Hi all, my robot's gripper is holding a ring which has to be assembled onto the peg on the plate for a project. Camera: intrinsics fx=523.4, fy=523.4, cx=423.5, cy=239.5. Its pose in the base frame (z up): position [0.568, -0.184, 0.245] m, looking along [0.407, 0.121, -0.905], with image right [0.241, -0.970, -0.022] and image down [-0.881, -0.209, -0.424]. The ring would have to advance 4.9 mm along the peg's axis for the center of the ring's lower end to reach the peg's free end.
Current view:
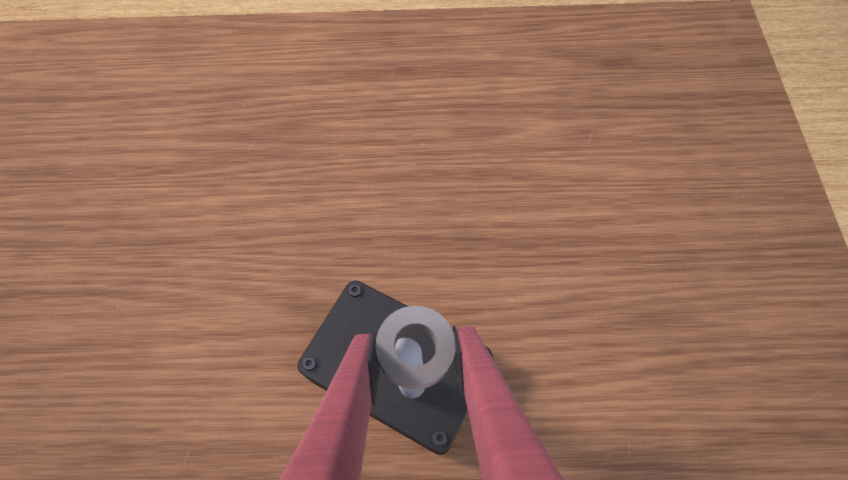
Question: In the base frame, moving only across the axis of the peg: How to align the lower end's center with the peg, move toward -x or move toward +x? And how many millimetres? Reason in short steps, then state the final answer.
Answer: Move to the right ≈ -3.7 mm, along [0.24, -0.97, 0.00]
Move toward the bottom of the picture ≈ 0.3 mm, along [-0.97, -0.24, 0.00]
x: -3.7 × 0.24 + 0.3 × -0.97 = -1.2 mm
Final answer: 1.2 mm -x
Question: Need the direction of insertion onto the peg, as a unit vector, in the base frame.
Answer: [0.00, 0.00, -1.00]
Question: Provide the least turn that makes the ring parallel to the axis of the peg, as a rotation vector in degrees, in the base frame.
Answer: [-3, 0, 0]
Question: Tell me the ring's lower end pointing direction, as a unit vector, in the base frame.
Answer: [0.01, 0.06, -1.00]
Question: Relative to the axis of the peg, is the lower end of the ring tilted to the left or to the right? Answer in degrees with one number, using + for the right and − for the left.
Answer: -3
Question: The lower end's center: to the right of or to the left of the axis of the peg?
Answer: Right
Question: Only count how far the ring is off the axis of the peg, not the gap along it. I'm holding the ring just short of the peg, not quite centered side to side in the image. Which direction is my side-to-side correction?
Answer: Leftward.
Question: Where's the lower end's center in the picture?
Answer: (415, 350)
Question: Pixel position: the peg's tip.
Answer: (405, 354)
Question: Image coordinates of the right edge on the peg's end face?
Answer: (421, 354)
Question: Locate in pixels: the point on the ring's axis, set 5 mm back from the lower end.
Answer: (415, 347)
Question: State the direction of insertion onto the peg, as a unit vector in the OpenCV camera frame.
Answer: [0.02, 0.42, 0.91]
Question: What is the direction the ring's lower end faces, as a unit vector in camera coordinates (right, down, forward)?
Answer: [-0.03, 0.40, 0.91]
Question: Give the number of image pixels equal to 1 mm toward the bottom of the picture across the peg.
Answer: 2.9
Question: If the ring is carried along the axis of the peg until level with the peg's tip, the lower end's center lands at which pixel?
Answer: (415, 353)
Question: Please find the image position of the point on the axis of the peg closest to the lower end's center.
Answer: (404, 351)
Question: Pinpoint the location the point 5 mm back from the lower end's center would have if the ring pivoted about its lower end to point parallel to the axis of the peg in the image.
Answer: (414, 346)
